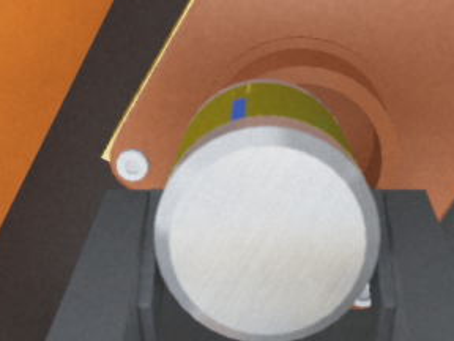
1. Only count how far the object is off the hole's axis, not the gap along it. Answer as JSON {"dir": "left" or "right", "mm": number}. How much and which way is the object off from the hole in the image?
{"dir": "left", "mm": 6.6}
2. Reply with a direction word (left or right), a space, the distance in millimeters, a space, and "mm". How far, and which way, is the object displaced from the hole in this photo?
left 6.6 mm
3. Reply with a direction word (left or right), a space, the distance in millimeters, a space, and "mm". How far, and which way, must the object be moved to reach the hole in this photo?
right 6.6 mm
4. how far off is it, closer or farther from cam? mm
closer, 4.6 mm
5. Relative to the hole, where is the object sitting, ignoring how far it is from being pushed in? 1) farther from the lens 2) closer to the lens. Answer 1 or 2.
2
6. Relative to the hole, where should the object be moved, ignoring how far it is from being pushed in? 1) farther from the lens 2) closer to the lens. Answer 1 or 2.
1
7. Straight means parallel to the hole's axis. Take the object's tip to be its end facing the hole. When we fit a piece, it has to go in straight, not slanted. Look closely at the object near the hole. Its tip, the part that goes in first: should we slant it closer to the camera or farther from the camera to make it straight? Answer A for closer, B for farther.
A
